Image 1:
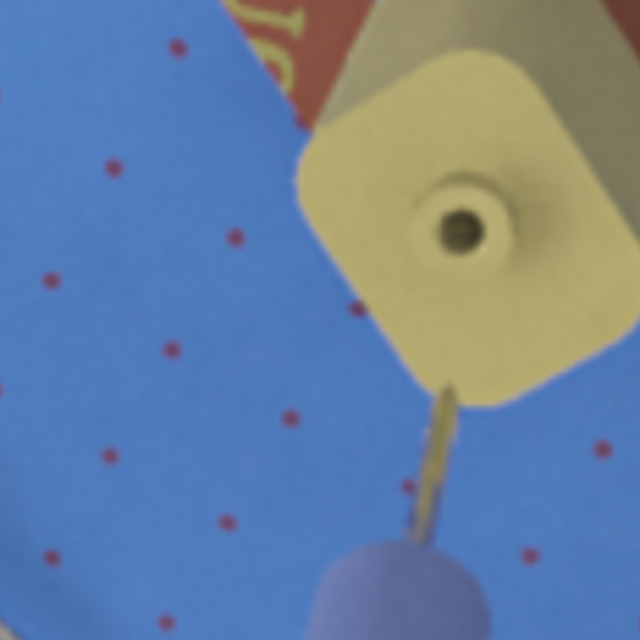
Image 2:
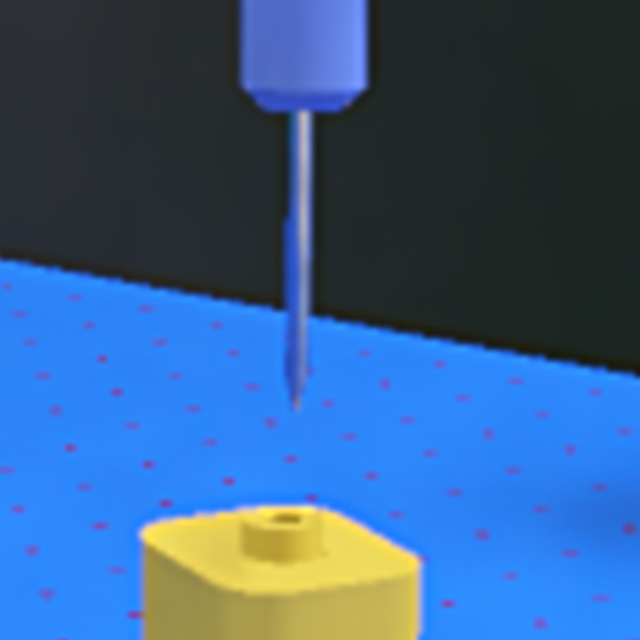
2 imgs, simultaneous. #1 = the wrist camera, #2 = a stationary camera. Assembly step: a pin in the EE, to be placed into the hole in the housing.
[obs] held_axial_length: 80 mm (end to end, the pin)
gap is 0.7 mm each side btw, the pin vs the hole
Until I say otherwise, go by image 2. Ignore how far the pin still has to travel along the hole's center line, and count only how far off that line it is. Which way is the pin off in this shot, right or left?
It's off to the right.
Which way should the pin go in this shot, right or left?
It should go left.
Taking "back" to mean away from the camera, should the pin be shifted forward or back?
forward
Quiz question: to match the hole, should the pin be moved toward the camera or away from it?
Toward it
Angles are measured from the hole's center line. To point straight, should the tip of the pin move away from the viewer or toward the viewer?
away
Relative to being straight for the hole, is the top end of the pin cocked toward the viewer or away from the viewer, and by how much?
Away from the viewer, 6°
